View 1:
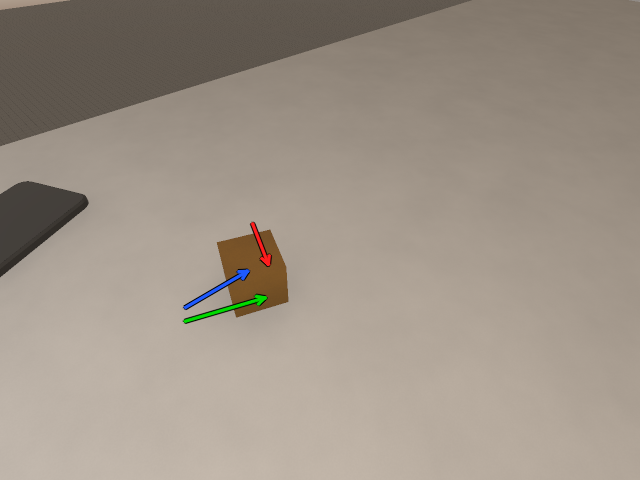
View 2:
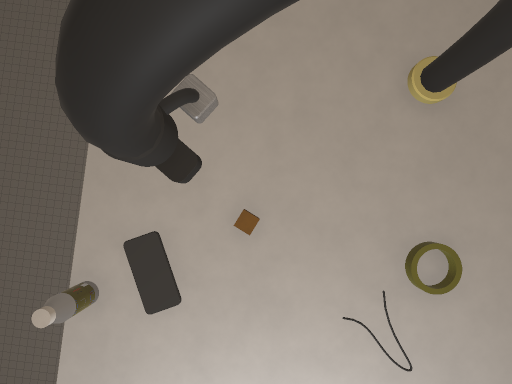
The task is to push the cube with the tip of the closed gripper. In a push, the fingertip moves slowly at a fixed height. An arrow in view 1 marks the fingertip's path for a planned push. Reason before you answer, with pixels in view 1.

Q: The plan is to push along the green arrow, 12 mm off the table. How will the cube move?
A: Center of mass: [253, 272]
Path: [185, 321] to [264, 297]
Looking along the push, its line passes 18 mm right of the center of mass.
Pushing on the right turns it counterclockwise.
Answer: It slides, and turns counterclockwise by about 40° (seen from above).
